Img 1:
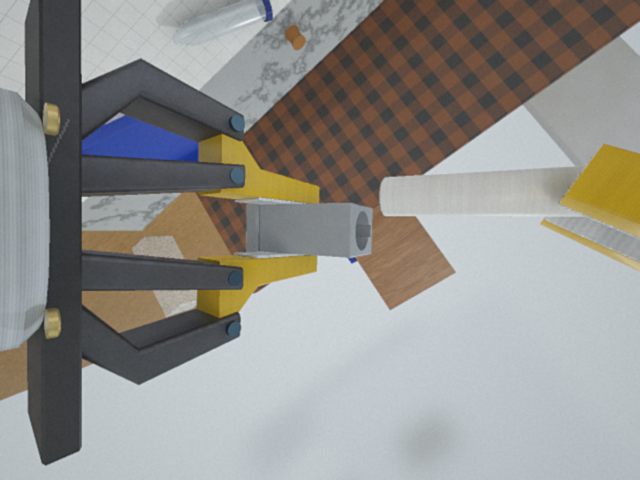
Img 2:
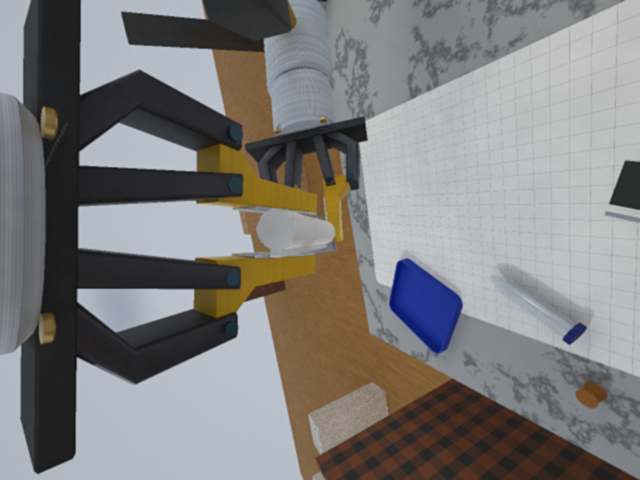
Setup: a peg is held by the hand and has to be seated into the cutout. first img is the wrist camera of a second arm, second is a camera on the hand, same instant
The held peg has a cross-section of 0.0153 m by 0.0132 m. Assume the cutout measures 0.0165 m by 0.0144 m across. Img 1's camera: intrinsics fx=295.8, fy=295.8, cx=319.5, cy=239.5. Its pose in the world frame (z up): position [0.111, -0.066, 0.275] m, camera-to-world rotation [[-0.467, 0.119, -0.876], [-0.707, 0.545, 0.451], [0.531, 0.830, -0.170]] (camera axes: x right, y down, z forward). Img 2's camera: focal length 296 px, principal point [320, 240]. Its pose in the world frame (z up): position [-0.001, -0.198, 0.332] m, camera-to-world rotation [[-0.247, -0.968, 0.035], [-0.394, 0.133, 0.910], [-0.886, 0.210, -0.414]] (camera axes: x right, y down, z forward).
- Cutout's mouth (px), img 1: [362, 230]
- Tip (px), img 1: [384, 196]
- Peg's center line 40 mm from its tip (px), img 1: [523, 192]
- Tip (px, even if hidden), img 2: [324, 232]
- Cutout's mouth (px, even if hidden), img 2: [307, 235]
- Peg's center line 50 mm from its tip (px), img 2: [302, 231]
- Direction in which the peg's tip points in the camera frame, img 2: [0.20, -0.01, 0.98]
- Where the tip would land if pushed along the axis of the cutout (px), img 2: [326, 232]
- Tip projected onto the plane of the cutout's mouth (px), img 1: [363, 197]
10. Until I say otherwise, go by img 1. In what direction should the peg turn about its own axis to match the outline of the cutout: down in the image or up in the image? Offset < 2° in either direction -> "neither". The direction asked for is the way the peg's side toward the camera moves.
Down
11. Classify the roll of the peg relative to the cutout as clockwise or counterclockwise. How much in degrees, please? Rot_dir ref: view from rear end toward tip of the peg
Clockwise, 10°
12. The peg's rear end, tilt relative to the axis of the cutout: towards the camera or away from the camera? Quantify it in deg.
0°
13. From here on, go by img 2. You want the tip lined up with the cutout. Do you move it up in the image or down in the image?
Down
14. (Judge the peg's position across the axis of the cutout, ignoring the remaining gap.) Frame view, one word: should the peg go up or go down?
down
